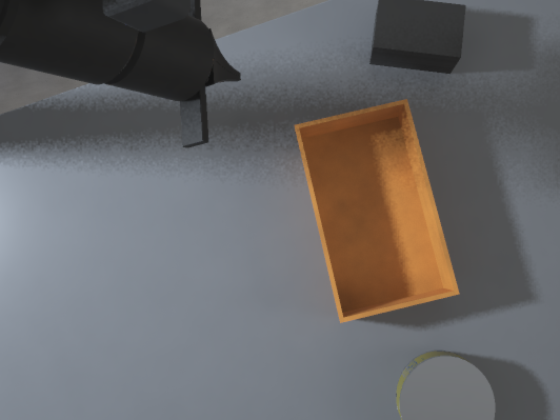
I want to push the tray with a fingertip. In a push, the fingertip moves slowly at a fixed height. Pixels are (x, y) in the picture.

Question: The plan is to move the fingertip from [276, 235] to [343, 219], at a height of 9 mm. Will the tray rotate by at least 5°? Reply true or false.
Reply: false
